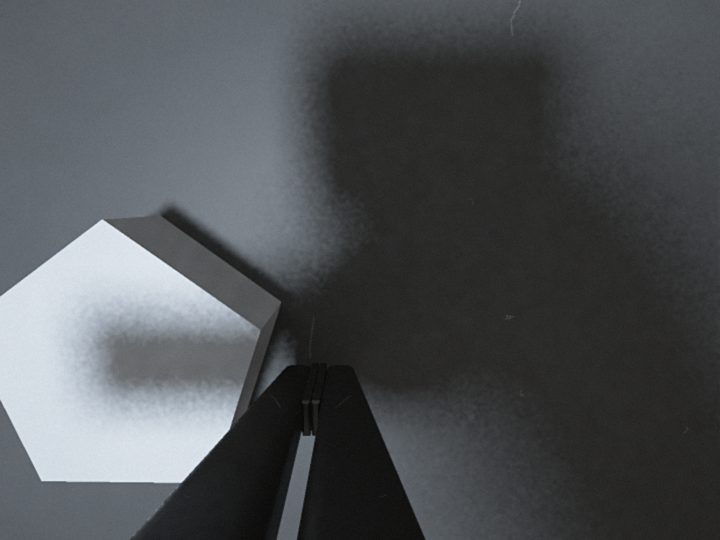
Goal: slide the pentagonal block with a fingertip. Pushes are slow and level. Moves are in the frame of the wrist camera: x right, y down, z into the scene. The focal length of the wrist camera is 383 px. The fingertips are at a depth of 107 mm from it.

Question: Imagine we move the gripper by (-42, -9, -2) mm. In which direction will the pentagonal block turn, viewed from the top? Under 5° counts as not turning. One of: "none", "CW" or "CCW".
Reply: none
